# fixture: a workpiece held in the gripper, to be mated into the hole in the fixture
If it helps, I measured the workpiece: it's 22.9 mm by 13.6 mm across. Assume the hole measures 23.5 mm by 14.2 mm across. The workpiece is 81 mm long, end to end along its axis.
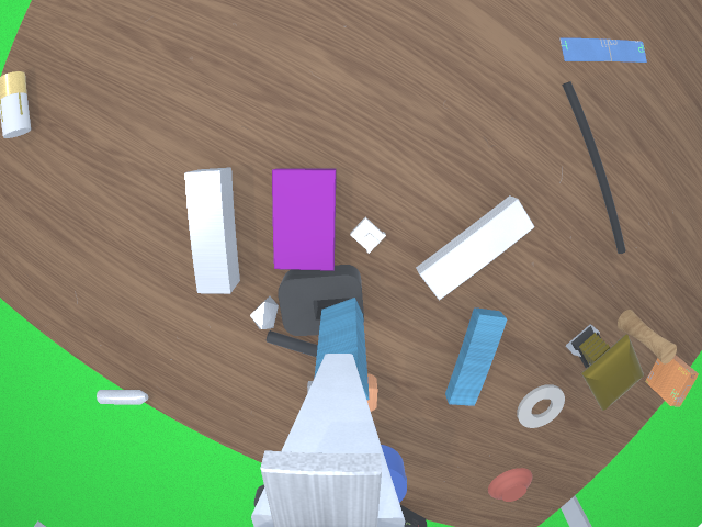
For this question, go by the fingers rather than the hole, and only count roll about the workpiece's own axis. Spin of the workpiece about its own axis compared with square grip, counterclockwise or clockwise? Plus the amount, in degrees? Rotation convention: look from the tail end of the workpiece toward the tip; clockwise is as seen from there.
22° counterclockwise
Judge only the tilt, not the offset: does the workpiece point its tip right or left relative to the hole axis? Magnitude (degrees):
1° left
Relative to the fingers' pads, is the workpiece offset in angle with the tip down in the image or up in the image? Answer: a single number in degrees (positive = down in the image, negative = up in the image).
-5
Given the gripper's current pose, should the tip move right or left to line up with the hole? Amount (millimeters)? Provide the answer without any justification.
7 mm left
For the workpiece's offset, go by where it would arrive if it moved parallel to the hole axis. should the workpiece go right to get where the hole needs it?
no
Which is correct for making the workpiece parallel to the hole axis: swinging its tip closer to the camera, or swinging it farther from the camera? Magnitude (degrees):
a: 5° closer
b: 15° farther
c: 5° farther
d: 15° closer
c
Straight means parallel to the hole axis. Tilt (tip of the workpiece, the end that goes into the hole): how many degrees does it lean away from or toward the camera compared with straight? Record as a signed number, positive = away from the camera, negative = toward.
-5°
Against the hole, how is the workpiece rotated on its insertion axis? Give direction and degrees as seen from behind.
Anticlockwise 17°
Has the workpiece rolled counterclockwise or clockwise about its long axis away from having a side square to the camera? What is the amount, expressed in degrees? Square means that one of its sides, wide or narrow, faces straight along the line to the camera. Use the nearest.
24° counterclockwise
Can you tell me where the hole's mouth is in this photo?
(332, 309)
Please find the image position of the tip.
(342, 311)
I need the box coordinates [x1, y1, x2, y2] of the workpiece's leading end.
[323, 298, 361, 324]
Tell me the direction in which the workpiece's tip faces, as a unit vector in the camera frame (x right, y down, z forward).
[-0.01, -0.39, 0.92]
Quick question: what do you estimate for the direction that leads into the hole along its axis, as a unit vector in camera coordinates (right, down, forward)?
[0.00, -0.31, 0.95]
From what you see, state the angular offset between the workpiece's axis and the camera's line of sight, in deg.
30
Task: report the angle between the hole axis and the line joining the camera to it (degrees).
25
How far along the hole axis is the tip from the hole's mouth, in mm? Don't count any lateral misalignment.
3 mm
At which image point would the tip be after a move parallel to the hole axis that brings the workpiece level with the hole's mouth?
(342, 309)
